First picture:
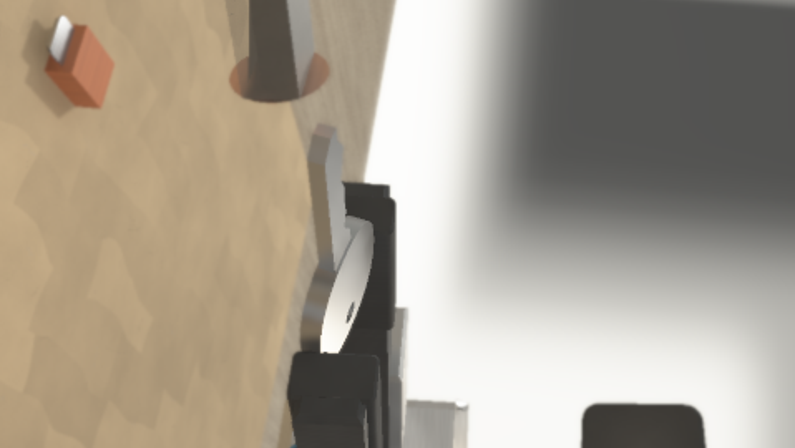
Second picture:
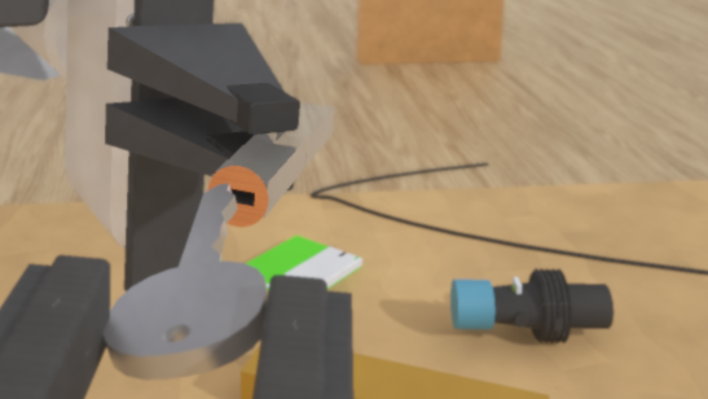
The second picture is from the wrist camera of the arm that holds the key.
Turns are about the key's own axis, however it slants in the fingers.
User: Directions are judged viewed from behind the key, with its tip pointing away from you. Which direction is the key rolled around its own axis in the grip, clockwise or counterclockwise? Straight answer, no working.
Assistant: Counterclockwise
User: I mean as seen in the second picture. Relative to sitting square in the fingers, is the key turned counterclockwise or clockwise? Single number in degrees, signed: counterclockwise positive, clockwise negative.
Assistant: 15
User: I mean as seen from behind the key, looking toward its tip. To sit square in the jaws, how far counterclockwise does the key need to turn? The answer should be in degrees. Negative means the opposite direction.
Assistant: -15
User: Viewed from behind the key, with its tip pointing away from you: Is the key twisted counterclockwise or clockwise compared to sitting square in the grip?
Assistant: Counterclockwise
